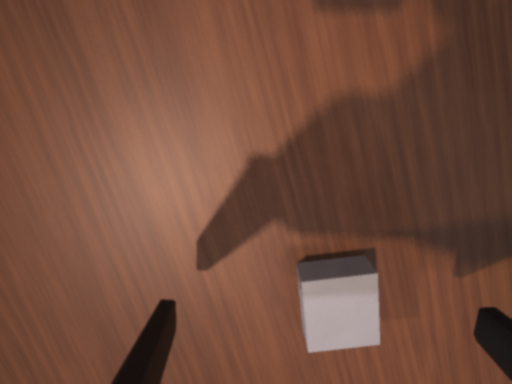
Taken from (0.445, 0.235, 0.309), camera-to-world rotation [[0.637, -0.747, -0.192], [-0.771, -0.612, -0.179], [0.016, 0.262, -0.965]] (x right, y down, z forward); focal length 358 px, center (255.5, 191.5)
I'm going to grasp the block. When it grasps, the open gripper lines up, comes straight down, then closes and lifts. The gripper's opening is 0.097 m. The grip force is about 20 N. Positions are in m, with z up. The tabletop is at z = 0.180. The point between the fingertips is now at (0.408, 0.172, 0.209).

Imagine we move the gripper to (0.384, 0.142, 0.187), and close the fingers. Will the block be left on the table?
Yes

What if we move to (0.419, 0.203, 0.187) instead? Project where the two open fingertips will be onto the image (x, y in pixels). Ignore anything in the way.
(137, 207) and (406, 215)

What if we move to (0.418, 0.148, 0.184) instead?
(253, 292) and (496, 298)
